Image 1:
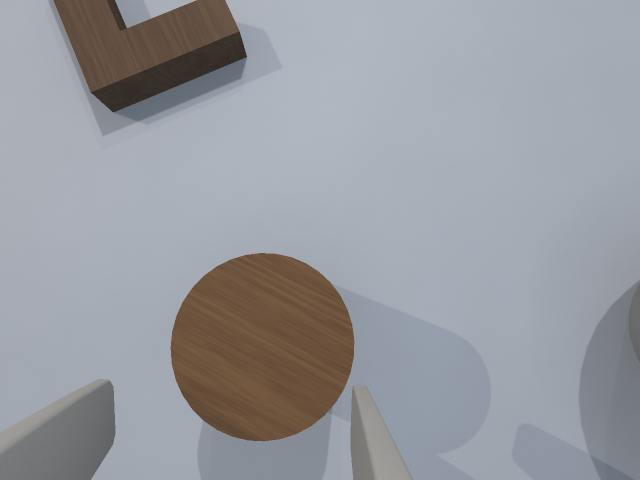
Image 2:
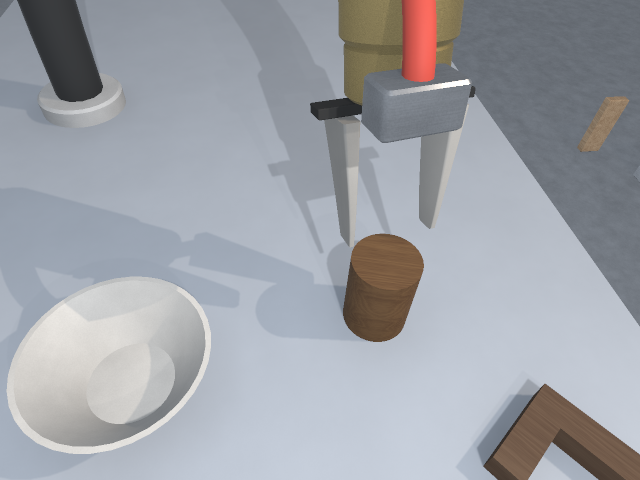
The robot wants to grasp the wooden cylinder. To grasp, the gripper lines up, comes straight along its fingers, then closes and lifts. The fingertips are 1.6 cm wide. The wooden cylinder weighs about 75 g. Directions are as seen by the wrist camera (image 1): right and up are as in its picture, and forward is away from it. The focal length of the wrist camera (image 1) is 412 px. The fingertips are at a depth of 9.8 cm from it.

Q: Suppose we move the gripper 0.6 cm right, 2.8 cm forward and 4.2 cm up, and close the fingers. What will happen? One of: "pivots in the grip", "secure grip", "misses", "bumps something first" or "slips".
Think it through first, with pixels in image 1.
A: Open fingertips: (180, 234) and (364, 238)
Their height above the table: 5.5 cm
Way in: clear.
The fingers overlap it by 1.4 cm from their tips.
They meet a corner or a slope.
That's too steep for friction to hold.
Answer: slips

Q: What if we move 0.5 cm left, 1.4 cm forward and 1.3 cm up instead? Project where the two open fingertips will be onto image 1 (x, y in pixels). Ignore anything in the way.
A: (121, 339) and (328, 343)

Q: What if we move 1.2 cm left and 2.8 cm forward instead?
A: (120, 372) and (304, 376)

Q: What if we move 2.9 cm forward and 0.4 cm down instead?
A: (161, 382) and (343, 386)

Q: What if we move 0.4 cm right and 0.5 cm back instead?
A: (121, 419) and (370, 424)

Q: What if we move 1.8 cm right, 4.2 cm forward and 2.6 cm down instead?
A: (228, 435) and (394, 439)

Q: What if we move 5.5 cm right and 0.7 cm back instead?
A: (347, 423) and (602, 428)

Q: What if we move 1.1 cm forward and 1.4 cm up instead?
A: (136, 338) and (349, 343)
